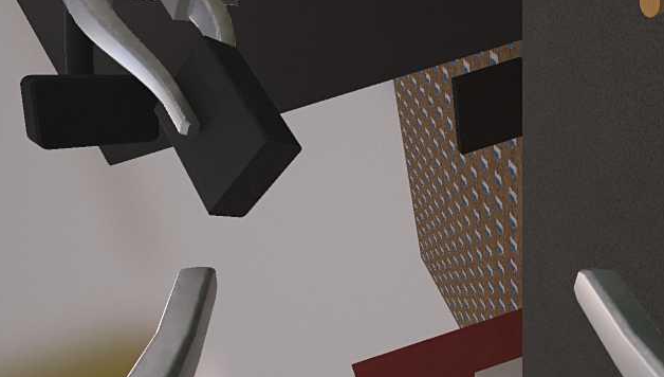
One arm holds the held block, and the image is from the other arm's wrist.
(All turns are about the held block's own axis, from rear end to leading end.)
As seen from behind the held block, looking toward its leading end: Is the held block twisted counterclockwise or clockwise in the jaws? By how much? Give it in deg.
counterclockwise, 19 degrees
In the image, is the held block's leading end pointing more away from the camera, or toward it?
toward
